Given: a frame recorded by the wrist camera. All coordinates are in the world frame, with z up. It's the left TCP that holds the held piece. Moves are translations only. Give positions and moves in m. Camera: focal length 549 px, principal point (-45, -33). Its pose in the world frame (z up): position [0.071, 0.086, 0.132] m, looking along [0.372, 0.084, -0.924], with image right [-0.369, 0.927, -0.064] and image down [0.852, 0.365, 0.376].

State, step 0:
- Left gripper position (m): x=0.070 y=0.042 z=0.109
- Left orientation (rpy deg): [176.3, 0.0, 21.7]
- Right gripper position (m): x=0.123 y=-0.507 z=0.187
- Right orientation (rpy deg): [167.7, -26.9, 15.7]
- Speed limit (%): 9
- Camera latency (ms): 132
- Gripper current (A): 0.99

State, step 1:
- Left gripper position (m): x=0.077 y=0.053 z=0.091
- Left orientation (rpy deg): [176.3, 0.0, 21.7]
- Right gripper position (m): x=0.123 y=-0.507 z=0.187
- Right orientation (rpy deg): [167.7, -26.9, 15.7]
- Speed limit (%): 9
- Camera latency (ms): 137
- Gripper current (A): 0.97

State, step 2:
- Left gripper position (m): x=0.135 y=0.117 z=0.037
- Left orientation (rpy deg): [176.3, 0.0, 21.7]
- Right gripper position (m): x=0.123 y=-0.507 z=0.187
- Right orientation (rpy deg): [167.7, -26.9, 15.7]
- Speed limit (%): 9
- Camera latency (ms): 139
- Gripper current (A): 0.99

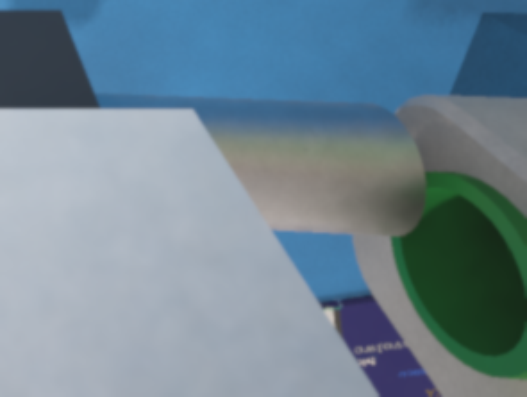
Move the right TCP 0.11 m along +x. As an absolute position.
x=0.233 y=-0.507 z=0.187
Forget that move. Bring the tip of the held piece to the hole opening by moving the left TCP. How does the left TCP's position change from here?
x=0.003 y=0.005 z=0.016
